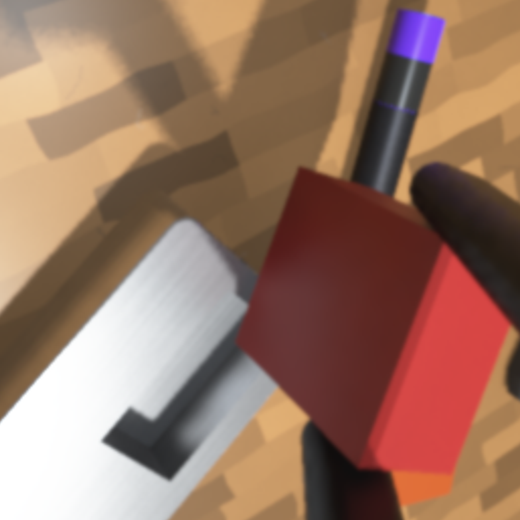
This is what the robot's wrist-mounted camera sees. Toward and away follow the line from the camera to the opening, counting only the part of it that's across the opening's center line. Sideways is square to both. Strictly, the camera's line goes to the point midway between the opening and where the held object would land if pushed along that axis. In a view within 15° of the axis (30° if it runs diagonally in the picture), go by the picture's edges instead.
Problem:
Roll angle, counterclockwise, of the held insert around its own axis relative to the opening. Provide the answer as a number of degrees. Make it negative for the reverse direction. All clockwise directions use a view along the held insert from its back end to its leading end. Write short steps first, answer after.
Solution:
Across its leading end, its midline runs from [274, 340] to [333, 182]
Matched to the opening, that would run from [248, 329] to [357, 196]
So it's rolled about 24° counterclockwise
Final answer: 24
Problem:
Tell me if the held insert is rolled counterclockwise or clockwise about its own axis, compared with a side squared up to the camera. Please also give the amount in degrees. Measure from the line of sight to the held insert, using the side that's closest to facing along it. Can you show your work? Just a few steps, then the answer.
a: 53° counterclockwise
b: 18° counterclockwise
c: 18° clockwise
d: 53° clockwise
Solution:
Across its leading end, its midline runs from [274, 340] to [333, 182]
Square to the camera, that would run from [254, 333] to [351, 191]
So it's rolled about 18° counterclockwise
Final answer: b
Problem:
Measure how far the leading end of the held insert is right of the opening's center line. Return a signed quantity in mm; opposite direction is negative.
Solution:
31.6
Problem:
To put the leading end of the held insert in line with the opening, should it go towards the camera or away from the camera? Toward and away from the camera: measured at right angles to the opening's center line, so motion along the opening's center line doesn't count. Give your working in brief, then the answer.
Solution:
Leading end at [303, 262], opening at [198, 387]
Gap along the axis ≈ 1.0 mm
Pushed straight in, it lands at [301, 260]
Its miss has a component of 16.0 px towards the camera
Scale that way ≈ 4.0 px/mm
Offset = 16.0 / 4.0 = 4.0 mm
Final answer: away
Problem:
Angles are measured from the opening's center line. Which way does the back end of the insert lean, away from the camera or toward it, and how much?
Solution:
Toward the camera, 2 degrees.
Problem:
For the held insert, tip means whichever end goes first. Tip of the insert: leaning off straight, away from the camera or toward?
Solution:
Away
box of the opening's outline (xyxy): [99, 289, 289, 482]
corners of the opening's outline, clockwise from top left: [228, 289], [289, 338], [170, 482], [99, 441]
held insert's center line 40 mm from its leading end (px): [429, 349]
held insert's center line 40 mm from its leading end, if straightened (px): [430, 359]
